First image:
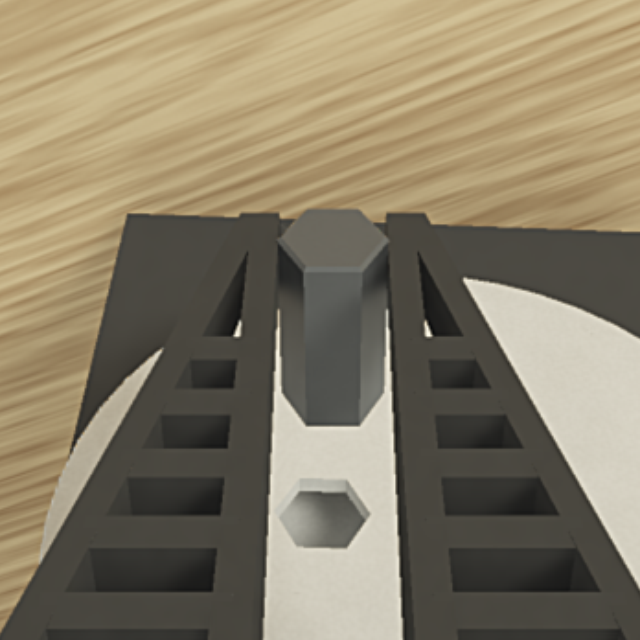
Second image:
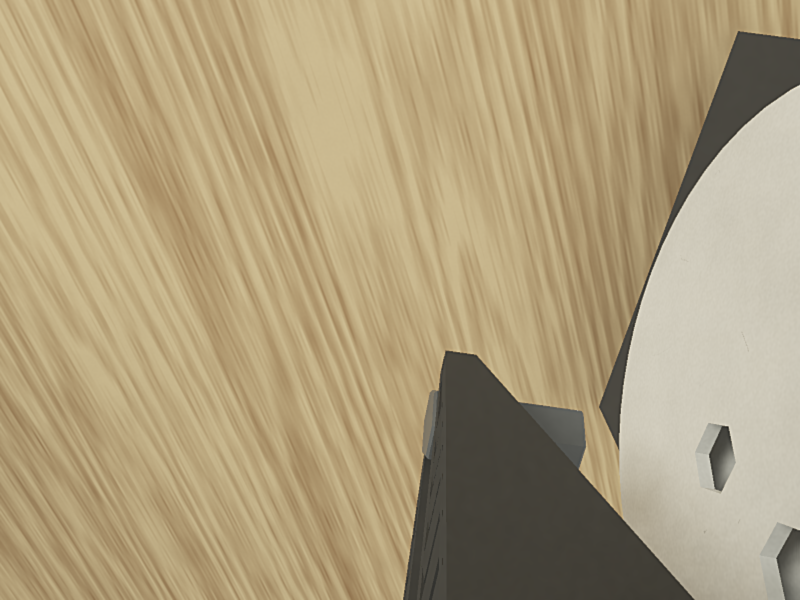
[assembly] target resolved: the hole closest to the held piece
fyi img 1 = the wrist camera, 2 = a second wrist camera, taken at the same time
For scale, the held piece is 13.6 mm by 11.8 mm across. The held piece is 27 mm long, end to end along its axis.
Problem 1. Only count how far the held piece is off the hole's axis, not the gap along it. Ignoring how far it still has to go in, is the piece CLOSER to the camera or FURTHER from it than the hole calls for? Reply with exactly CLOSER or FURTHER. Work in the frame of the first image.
CLOSER
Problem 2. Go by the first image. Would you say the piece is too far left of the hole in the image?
No
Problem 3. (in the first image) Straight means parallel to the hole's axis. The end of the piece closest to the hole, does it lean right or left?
It leans right.
